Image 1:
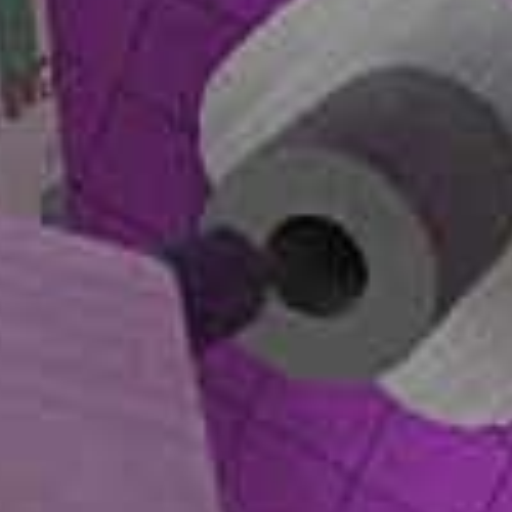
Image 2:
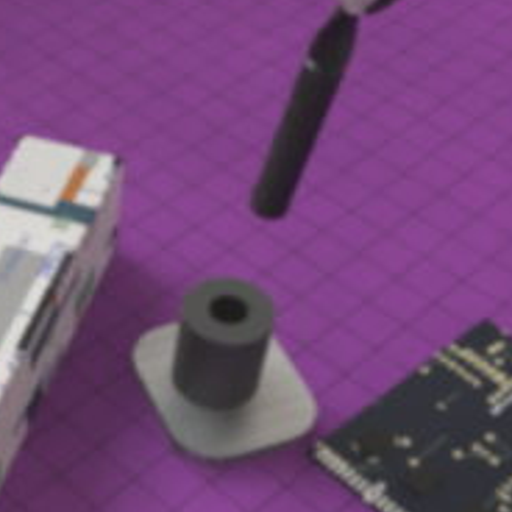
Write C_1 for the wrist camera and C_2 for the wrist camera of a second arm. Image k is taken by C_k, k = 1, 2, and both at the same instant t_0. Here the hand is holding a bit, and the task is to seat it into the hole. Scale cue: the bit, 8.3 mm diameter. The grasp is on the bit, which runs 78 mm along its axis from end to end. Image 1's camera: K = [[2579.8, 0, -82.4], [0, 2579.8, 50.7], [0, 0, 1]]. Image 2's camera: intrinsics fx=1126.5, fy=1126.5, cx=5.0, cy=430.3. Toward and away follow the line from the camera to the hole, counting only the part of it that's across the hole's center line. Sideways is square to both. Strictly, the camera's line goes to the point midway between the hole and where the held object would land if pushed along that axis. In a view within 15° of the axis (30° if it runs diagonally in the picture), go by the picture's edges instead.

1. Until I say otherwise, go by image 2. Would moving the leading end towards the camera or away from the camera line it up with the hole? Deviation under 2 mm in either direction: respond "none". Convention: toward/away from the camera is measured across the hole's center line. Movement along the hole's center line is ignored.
towards
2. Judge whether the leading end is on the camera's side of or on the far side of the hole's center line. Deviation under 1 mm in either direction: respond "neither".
far side
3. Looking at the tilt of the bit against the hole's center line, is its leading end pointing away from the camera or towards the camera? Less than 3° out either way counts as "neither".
towards
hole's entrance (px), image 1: (314, 266)
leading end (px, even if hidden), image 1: (220, 278)
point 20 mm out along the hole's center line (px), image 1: (218, 356)
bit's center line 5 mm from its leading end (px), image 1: (200, 289)
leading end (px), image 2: (265, 211)
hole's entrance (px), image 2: (228, 309)
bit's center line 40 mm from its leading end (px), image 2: (335, 37)
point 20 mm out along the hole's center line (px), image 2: (242, 245)
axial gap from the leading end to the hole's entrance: 23.7 mm
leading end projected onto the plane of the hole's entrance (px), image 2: (248, 289)
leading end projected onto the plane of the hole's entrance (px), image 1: (336, 178)
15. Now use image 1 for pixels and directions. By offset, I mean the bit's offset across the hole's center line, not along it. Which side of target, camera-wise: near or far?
Near.
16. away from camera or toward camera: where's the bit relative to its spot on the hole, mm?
toward camera, 7.4 mm
